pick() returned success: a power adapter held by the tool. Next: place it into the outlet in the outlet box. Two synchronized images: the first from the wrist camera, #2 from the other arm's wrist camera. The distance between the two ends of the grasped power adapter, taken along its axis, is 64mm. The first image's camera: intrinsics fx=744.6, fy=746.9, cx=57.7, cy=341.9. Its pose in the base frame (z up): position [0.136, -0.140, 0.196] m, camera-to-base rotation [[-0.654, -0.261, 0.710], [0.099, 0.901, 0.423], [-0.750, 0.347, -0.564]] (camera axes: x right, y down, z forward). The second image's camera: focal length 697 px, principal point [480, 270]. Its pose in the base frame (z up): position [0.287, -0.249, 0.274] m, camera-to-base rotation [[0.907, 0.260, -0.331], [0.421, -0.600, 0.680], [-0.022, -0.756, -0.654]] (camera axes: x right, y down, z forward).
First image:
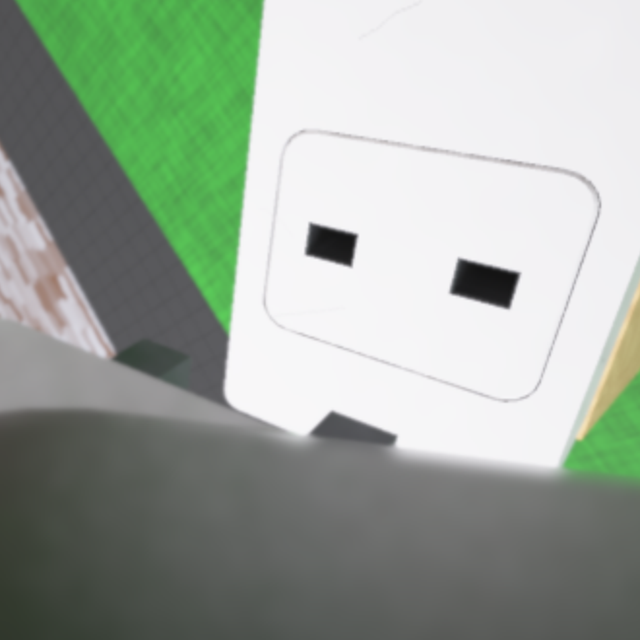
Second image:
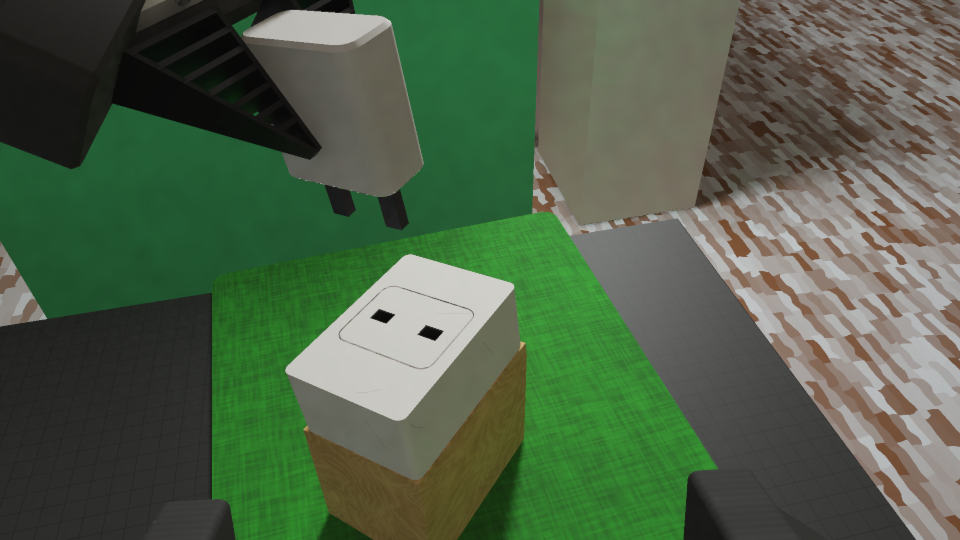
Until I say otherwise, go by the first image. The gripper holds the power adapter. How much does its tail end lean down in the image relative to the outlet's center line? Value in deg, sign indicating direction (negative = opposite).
-3

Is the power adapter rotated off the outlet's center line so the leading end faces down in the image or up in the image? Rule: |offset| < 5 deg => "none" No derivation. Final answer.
none

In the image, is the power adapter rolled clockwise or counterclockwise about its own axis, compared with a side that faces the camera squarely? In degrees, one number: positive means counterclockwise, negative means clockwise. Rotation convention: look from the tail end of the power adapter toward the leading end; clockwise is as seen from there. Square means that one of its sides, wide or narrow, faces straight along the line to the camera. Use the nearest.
35

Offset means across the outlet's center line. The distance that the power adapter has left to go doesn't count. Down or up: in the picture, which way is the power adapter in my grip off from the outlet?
up

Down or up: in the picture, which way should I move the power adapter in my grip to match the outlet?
down

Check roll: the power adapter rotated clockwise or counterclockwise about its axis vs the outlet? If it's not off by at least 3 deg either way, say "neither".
neither

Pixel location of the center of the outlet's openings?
[402, 262]

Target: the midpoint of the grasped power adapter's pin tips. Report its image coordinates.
[257, 396]

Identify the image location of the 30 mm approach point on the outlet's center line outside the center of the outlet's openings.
[308, 342]

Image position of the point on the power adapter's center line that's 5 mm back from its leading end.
[232, 416]

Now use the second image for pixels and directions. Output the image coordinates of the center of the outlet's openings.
[406, 324]

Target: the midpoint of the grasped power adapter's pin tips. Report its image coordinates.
[371, 219]

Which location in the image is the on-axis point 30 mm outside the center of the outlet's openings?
[390, 259]

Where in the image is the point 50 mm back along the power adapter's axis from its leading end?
[327, 74]

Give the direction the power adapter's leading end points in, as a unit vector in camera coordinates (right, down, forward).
[0.15, 0.76, 0.63]

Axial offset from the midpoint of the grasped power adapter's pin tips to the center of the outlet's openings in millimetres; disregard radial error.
47 mm

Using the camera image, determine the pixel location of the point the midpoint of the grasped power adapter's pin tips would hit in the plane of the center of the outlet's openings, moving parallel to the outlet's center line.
[398, 325]

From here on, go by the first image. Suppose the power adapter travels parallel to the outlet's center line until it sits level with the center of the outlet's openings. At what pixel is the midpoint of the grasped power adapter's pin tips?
[421, 254]
